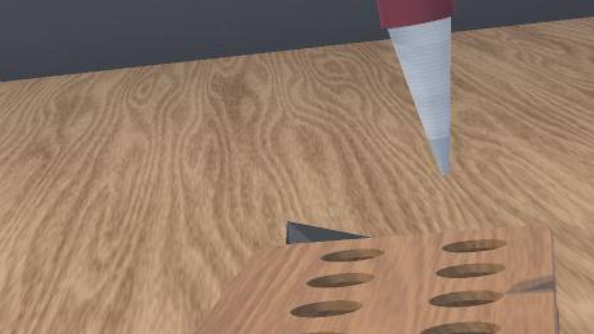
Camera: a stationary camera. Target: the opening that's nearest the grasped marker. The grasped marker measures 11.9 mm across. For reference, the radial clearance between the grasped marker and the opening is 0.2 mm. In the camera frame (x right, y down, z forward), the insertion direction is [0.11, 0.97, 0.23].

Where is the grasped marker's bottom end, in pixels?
(445, 174)
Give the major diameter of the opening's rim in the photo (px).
75 px
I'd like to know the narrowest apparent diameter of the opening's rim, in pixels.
16 px
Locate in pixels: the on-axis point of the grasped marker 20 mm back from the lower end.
(424, 51)
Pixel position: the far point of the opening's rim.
(465, 290)
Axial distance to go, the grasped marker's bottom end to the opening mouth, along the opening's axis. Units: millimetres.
21.1 mm
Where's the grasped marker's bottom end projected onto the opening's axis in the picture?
(455, 171)
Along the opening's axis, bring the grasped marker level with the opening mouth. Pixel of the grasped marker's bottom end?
(455, 302)
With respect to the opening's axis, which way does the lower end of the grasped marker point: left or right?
right
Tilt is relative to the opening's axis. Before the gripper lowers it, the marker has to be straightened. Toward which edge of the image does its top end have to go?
Right
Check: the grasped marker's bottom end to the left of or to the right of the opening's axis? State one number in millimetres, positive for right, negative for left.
-1.7
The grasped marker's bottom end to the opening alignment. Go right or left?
right
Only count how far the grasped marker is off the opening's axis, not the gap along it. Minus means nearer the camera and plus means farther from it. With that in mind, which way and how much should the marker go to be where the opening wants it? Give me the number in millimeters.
+2.6 mm
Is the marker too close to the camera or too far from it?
Too close
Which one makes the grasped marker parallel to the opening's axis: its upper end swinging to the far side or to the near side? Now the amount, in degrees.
far side, 1 degree
